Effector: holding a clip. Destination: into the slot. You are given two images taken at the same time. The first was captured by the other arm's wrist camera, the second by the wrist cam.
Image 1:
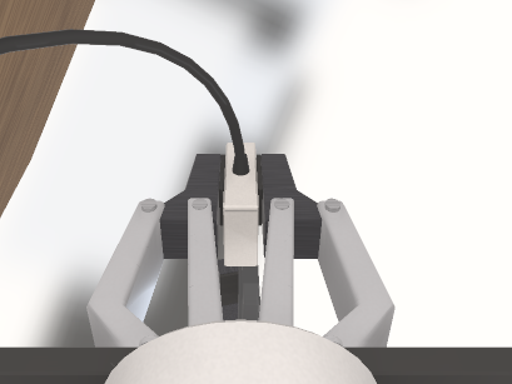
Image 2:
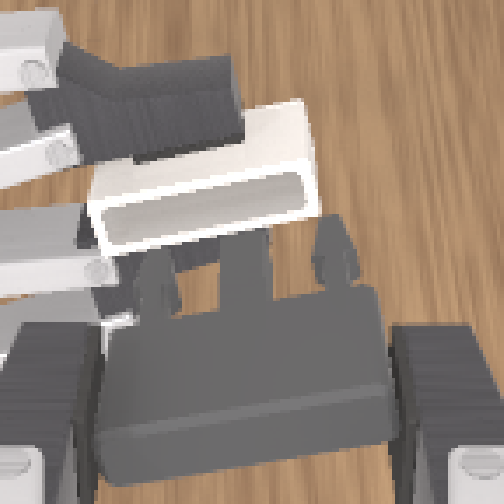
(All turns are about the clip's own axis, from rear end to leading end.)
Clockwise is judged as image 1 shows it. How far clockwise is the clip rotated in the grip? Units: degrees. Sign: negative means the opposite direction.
12
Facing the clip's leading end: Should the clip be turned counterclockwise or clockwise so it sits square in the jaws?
Counterclockwise
